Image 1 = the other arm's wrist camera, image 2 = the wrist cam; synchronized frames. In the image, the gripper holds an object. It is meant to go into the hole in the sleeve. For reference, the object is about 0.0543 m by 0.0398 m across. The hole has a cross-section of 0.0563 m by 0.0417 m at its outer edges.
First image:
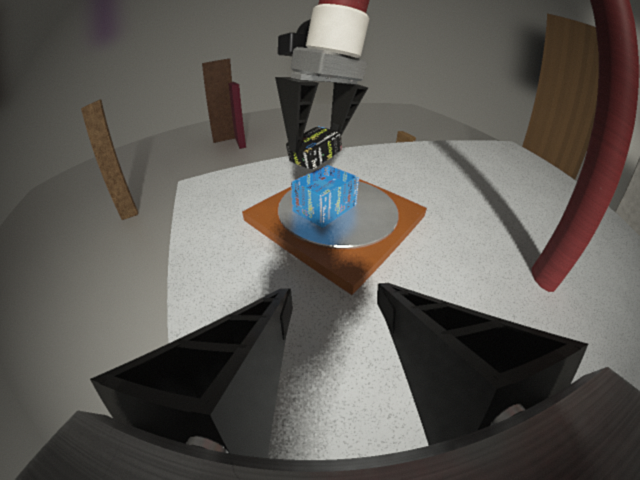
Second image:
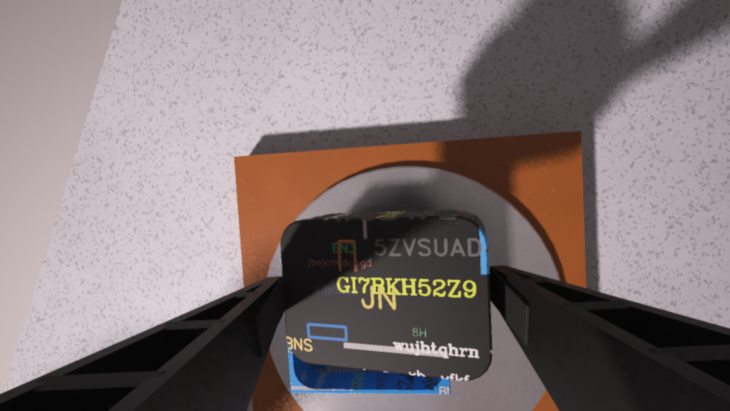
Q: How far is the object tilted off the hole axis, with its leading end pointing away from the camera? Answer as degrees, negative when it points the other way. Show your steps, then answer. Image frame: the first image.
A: If it were straight, the object would be seen about 69° from end-on
It's seen about 61° from end-on
Its rear end leans 69 - 61 = 8° nearer to the camera, so its leading end points further from the camera
Answer: 8
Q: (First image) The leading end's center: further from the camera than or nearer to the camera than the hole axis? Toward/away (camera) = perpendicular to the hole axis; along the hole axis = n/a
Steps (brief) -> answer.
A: The first image: leading end at [316, 154], hole at [325, 178]
The second image: leading end at [394, 275], hole at [365, 334]
Let g be the gap along the axis, d the offset away from the first image's camera, and s the offset to the right in the first image
s ≈ -10.9 mm
In the first image it looks 27.8 mm out along the axis: 0.89 g + 0.46 d + 0.01 s = 27.8
In the second image it looks -19.1 mm out along the axis: 0.41 g - 0.79 d + 0.46 s = -19.1
Solving: g = 17.5 mm, d = 26.9 mm
Answer: further
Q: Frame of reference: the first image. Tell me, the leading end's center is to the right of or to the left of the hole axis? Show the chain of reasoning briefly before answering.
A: Leading end at [316, 154], hole at [325, 178]
Gap along the axis ≈ 17.6 mm
Pushed straight in, it lands at [316, 168]
Its miss has a component of 9.8 px to the left
Scale that way ≈ 0.9 px/mm
Offset = 9.8 / 0.9 = 10.9 mm
Answer: left
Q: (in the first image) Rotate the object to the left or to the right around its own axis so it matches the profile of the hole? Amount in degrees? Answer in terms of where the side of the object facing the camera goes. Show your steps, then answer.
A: Across its leading end, its midline runs from [299, 165] to [331, 144]
Matched to the hole, that would run from [299, 165] to [331, 144]
So it's rolled about 0°
Answer: 0°
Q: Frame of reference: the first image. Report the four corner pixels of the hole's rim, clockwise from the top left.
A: [293, 181], [327, 165], [356, 176], [323, 195]
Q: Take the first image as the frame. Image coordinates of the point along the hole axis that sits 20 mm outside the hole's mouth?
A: [326, 161]
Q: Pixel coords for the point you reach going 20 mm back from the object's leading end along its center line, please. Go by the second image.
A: [377, 295]
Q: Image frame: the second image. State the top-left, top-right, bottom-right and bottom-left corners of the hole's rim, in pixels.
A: [287, 280], [440, 276], [445, 390], [294, 389]
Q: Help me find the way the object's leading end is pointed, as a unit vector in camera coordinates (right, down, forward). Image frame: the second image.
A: [0.30, -0.06, 0.95]
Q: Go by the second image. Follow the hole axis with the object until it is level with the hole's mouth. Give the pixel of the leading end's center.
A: [396, 263]
